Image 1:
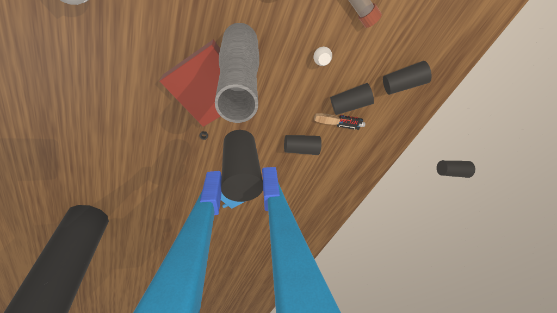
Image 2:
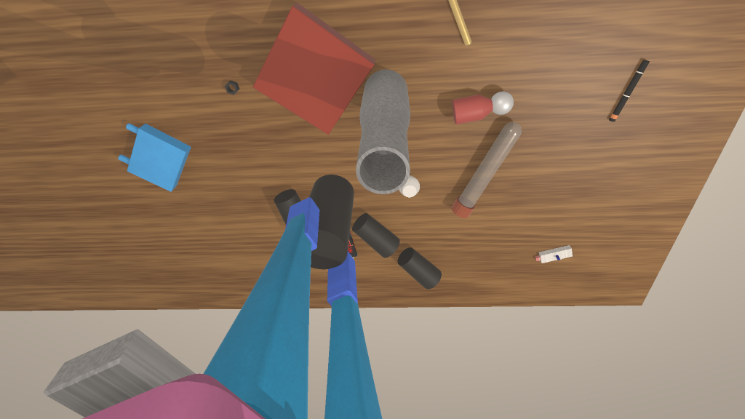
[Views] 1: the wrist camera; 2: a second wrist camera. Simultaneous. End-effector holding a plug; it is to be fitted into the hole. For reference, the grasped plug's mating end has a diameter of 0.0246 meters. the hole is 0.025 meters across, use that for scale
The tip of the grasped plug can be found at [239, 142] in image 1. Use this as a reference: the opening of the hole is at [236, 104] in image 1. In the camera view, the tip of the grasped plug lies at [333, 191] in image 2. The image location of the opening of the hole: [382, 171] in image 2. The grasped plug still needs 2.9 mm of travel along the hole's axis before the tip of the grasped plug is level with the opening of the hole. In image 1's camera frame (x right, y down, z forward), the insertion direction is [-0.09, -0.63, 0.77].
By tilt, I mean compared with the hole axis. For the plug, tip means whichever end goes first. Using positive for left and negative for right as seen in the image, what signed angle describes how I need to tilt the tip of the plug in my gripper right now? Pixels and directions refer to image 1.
-4°
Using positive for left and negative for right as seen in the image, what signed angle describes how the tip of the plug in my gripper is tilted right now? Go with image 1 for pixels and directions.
4°
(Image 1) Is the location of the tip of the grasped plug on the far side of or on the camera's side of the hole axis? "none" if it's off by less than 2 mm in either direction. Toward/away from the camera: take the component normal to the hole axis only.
far side
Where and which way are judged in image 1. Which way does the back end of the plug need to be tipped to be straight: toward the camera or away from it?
The back end needs to be tipped toward the camera.
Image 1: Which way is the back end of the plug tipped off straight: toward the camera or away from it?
The back end is tipped away from the camera.
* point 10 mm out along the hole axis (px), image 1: [236, 112]
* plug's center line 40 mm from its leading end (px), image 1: [242, 182]
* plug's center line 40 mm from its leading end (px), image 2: [321, 242]
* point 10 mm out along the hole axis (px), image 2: [382, 180]
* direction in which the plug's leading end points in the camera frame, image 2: [0.07, -0.64, 0.77]
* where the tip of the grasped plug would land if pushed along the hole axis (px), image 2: [334, 188]
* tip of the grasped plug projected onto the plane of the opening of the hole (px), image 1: [239, 139]
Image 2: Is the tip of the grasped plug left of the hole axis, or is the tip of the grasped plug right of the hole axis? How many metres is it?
left, 0.0250 m
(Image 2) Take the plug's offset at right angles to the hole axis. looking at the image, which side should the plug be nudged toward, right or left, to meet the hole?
right
